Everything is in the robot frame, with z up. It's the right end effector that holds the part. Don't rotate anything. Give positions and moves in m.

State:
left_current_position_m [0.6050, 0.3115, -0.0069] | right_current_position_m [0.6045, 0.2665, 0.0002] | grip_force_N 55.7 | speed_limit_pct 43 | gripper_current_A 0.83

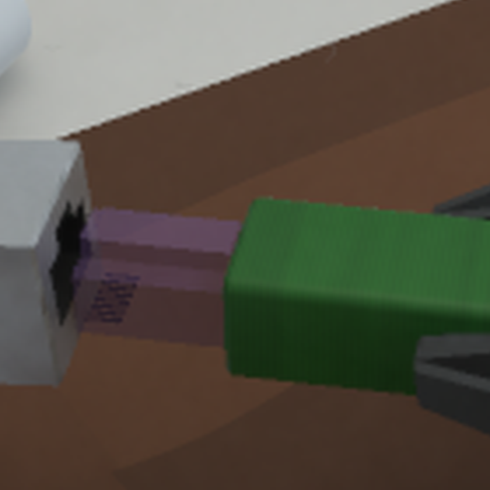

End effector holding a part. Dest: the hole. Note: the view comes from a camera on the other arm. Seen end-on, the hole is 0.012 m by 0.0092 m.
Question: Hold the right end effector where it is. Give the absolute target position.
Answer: [0.6045, 0.2665, 0.0002]
